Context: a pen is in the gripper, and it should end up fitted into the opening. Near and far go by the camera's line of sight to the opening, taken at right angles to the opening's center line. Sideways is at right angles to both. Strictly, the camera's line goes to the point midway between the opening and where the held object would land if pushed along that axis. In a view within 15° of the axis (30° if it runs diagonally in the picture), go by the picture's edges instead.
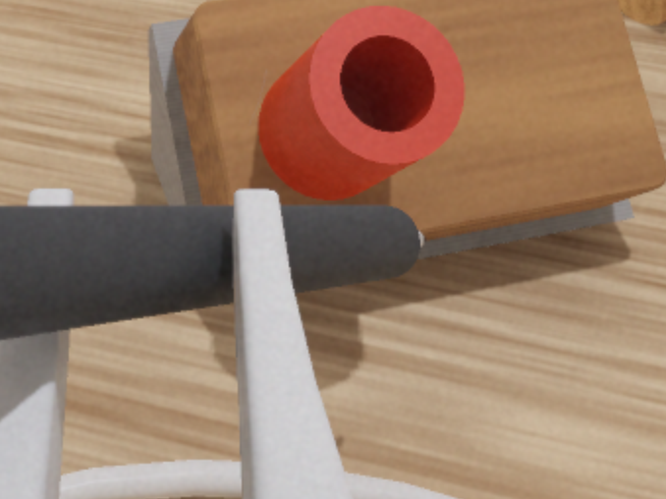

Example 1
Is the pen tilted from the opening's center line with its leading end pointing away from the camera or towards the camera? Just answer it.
away

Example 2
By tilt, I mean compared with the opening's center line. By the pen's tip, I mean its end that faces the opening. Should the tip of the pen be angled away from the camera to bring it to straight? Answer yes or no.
no

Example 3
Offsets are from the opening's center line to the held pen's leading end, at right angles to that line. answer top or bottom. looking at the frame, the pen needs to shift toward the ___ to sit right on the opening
top

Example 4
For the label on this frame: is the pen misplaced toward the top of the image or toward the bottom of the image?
Bottom

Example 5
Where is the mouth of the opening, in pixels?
(387, 83)

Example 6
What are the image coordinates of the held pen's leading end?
(422, 238)

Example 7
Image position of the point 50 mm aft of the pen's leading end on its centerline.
(305, 248)

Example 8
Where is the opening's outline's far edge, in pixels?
(427, 61)

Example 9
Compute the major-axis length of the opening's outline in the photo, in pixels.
100 px

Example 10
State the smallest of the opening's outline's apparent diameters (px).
91 px

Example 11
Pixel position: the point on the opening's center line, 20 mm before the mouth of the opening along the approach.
(430, 50)

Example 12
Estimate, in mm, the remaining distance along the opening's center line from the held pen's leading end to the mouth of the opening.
0.4 mm

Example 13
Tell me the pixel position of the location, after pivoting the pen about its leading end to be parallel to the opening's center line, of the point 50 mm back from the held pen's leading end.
(563, 183)

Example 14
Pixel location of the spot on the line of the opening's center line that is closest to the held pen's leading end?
(388, 82)

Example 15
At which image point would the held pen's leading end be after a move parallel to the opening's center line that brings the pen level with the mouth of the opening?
(421, 239)

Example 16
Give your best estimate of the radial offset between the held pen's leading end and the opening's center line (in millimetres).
22.0 mm
